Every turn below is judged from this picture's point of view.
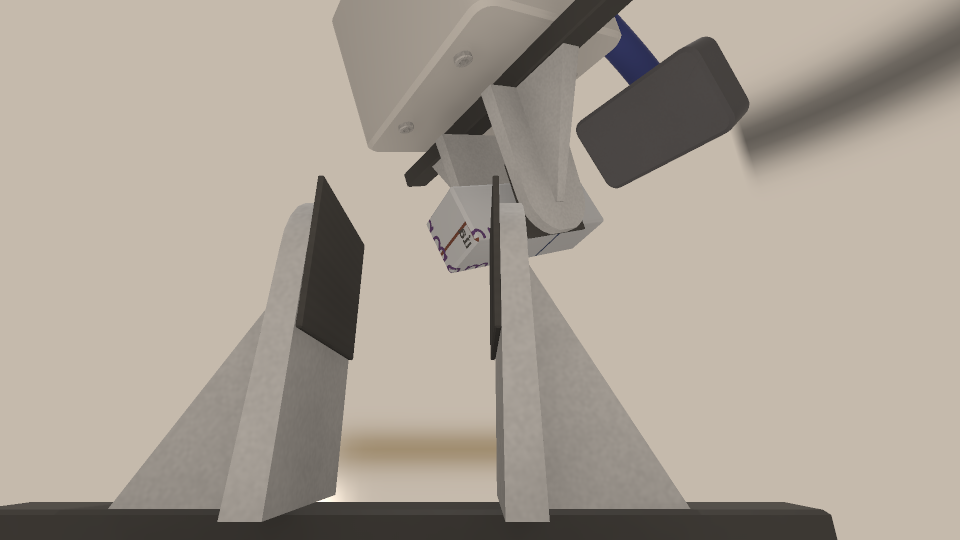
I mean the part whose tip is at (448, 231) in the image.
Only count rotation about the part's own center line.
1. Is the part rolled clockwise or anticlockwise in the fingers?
Anticlockwise
